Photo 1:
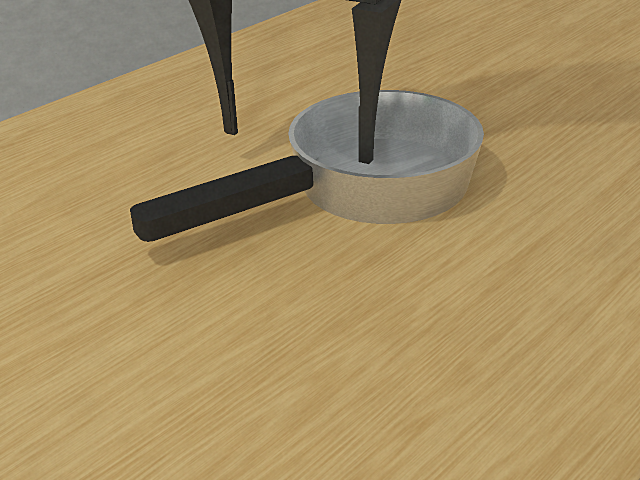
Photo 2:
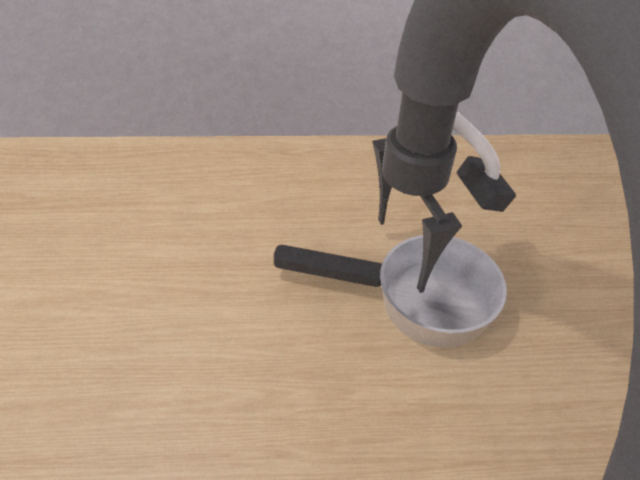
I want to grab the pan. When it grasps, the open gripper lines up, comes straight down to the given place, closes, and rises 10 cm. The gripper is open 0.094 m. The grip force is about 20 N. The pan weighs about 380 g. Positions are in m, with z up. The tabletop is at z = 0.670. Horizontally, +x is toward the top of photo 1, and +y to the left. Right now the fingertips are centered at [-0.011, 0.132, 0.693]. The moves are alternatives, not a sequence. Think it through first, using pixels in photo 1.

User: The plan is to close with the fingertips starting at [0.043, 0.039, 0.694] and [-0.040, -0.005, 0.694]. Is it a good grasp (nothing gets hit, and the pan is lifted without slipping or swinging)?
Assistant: Open fingertips: [427, 107] and [508, 161]
Their height above the table: 0.024 m
Way in: clear.
The fingers overlap it by 0.013 m from their tips.
They only catch its edge, so the first finger pushes it aside.
Answer: No

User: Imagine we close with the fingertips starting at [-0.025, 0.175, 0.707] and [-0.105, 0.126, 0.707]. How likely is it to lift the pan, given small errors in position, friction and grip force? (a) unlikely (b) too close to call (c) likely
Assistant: Open fingertips: [230, 139] and [301, 201]
Their height above the table: 0.037 m
Way in: clear.
Between the pads: nothing. They close 0.003 m short of it.
Answer: a
